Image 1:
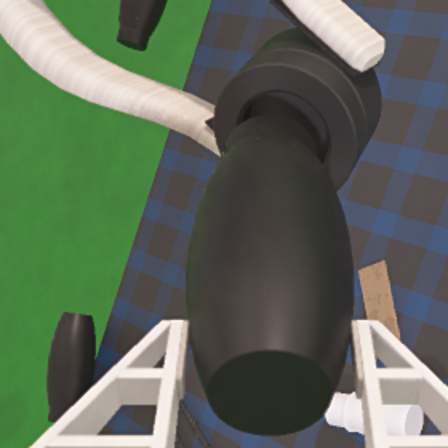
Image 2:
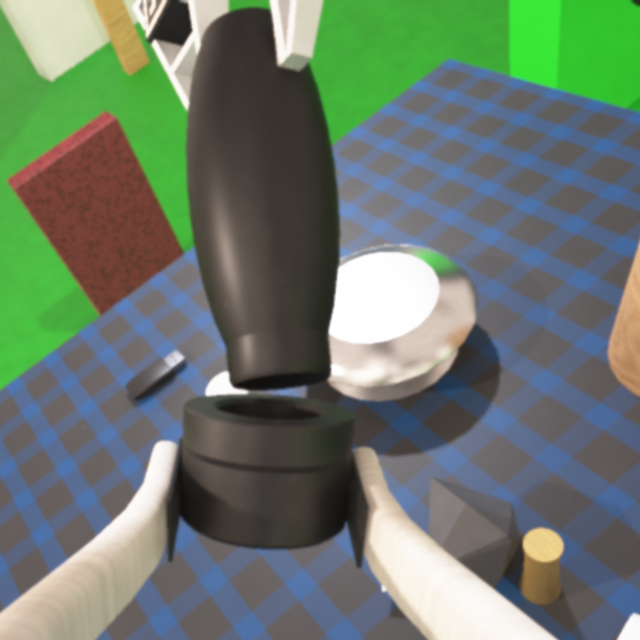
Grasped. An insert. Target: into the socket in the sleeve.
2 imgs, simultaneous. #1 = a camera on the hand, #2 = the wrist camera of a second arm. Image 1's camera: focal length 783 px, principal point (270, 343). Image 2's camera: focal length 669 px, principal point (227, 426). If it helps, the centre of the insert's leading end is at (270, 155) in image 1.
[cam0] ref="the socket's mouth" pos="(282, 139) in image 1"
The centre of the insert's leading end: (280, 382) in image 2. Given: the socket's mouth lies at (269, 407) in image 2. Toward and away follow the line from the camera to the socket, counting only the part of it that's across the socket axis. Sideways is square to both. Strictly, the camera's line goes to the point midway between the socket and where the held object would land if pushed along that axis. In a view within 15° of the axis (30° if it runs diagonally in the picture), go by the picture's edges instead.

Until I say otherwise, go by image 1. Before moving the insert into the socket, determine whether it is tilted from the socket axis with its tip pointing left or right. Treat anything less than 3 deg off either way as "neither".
left
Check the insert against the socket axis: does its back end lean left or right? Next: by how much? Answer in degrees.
17 deg right
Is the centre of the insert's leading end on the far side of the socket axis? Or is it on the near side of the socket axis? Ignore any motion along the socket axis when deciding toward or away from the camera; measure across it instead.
far side
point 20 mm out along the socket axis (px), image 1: (251, 181)
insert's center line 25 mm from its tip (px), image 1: (270, 217)
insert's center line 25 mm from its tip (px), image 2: (269, 264)
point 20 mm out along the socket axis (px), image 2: (276, 309)
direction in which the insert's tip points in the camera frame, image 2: [0.09, 0.99, -0.10]
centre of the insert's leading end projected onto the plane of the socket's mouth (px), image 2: (279, 408)
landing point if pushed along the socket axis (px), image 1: (278, 144)
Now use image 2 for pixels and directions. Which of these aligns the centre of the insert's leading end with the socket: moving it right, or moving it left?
left
